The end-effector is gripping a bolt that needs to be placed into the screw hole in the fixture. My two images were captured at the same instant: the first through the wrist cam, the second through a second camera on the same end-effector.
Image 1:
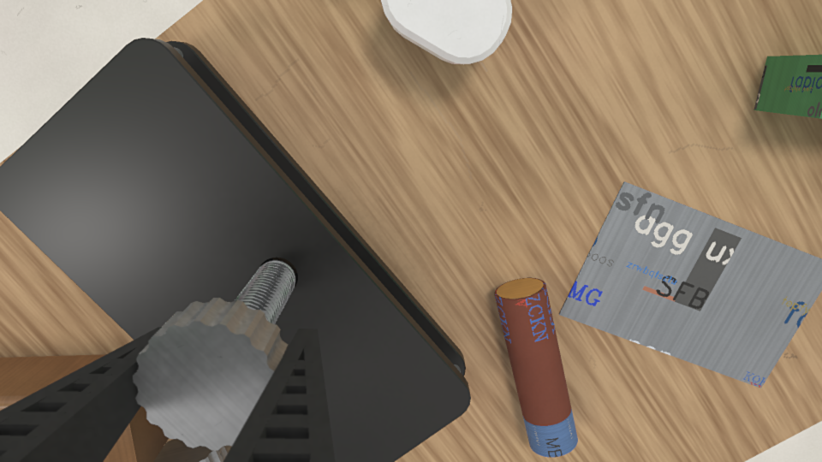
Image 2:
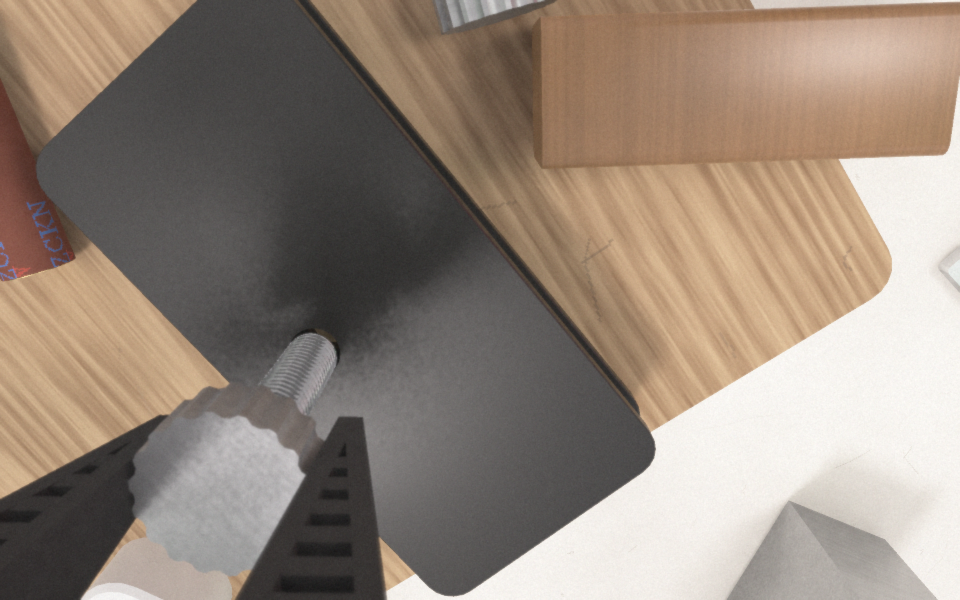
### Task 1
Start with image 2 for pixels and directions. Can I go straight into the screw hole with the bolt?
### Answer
Yes. It's lined up and straight, so slide it straight in.
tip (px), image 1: (276, 278)
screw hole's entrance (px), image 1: (277, 276)
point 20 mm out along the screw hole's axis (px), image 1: (260, 302)
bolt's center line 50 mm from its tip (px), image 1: (224, 359)
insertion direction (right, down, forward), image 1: [0.01, -0.27, 0.96]
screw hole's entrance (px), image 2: (314, 352)
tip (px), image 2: (312, 355)
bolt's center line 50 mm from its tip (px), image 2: (244, 460)
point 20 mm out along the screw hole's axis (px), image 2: (293, 386)
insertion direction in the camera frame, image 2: [0.01, -0.27, 0.96]
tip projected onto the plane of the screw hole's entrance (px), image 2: (314, 353)
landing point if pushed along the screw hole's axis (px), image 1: (277, 276)
